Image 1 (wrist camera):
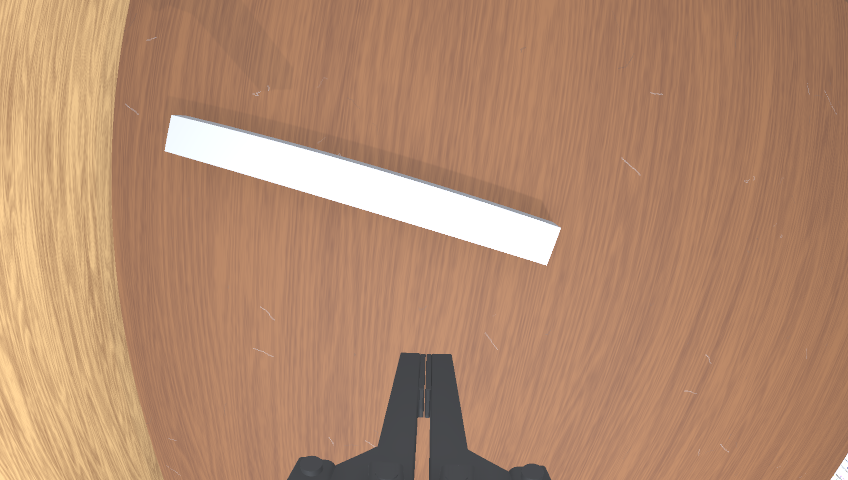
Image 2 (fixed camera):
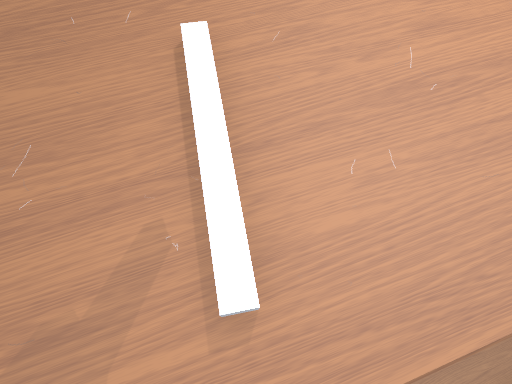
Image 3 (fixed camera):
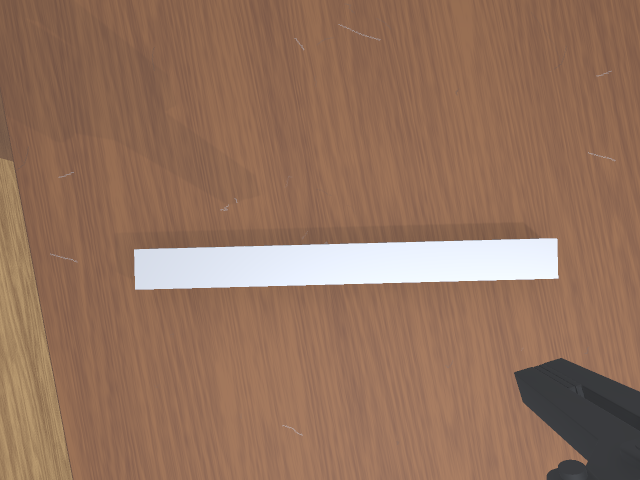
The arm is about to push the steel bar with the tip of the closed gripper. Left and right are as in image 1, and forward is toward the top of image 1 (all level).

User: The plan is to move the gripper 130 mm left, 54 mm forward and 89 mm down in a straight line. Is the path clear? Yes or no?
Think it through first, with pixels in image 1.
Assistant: Path of the gripper's tip: (425, 367) to (194, 176)
Height above the table: 110 mm to 21 mm
Nothing is in the way.
Answer: Yes
